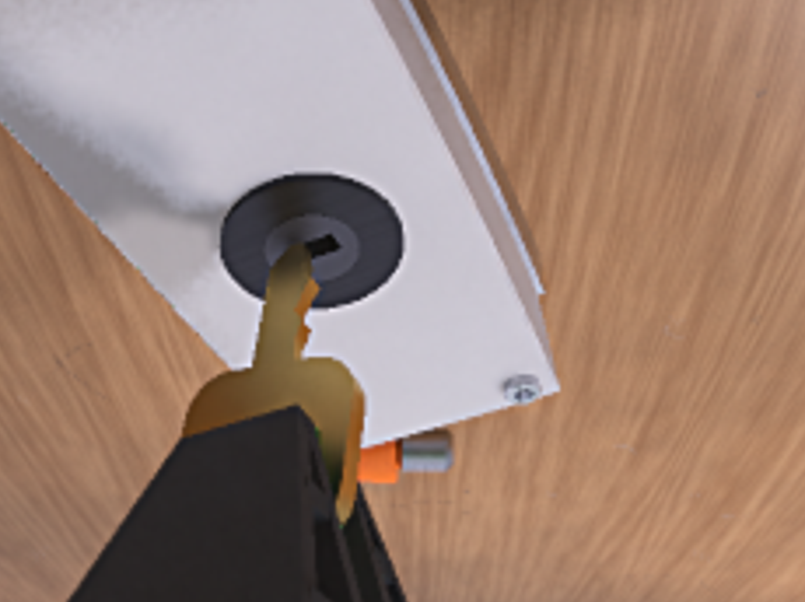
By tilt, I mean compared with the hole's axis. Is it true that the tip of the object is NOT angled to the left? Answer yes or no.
yes

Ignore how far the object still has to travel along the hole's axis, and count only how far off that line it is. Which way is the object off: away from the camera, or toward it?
toward

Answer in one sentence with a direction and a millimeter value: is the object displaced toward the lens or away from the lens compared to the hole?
It is displaced 1.3 mm toward the lens.

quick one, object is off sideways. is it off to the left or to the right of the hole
to the left

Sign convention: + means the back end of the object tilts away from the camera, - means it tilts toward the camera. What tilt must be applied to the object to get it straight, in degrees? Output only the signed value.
-5
